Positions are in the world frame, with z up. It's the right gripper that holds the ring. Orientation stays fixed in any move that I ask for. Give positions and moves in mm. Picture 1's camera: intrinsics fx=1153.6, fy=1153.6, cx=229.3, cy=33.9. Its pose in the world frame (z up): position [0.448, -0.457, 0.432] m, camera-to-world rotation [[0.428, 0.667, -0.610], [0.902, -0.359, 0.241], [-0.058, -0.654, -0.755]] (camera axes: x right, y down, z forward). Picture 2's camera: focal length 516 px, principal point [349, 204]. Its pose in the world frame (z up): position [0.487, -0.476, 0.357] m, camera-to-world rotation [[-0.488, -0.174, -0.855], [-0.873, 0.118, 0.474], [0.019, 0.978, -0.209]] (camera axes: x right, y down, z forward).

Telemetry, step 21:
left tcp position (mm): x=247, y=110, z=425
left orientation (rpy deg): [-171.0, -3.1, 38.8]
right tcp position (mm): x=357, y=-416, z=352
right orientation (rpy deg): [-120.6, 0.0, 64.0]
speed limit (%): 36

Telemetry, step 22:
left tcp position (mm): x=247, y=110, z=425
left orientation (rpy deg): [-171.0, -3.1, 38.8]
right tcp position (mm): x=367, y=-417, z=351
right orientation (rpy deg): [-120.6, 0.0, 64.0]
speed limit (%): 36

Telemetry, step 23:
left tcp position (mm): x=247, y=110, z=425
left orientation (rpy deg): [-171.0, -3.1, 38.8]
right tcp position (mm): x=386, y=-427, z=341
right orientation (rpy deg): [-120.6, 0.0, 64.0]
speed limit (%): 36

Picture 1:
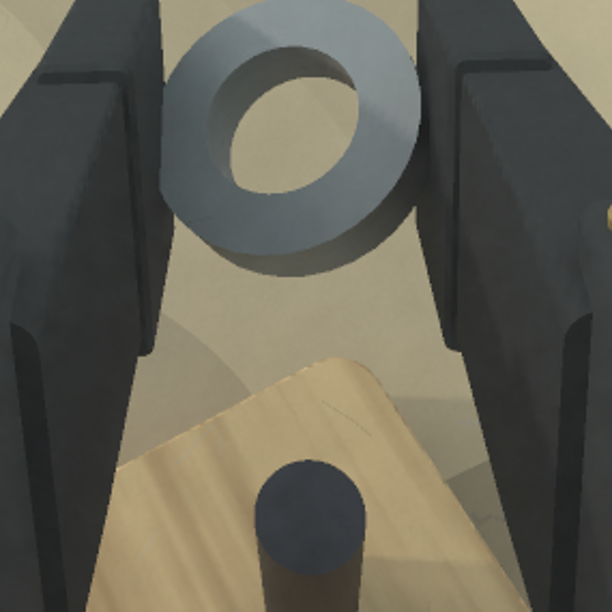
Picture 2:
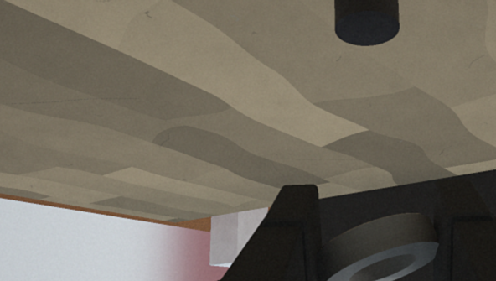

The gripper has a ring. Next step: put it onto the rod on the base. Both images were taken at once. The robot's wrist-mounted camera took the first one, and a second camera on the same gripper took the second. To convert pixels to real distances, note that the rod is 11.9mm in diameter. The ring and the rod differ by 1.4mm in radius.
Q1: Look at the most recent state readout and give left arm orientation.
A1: [-171.0, -3.1, 38.8]
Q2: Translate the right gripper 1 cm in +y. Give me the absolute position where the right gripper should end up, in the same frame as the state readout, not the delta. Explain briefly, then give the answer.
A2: Now at x=386, y=-427, z=341
Move by x=0, y=10, z=0
x: 386 + 0 = 386
y: -427 + 10 = -417
z: 341 + 0 = 341
So: x=386, y=-417, z=341
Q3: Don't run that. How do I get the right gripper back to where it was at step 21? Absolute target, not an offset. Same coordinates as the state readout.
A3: x=357, y=-416, z=352
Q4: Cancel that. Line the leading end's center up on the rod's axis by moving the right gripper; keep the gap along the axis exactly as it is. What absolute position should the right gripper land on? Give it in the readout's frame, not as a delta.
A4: x=406, y=-437, z=341
